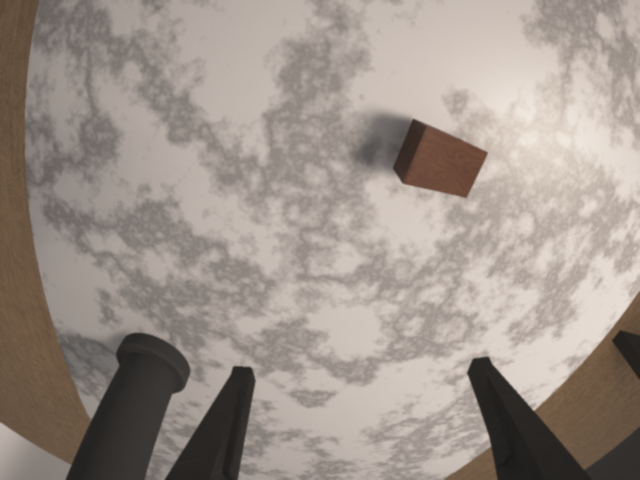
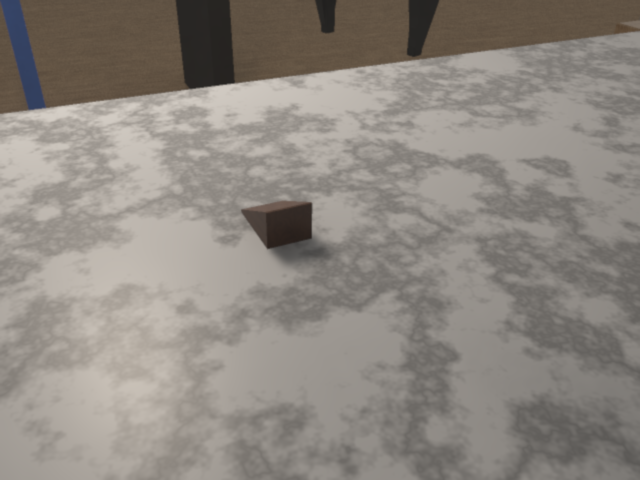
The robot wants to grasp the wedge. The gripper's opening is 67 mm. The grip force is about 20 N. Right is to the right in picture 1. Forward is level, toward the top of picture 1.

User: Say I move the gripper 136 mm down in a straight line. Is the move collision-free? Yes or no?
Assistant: Yes
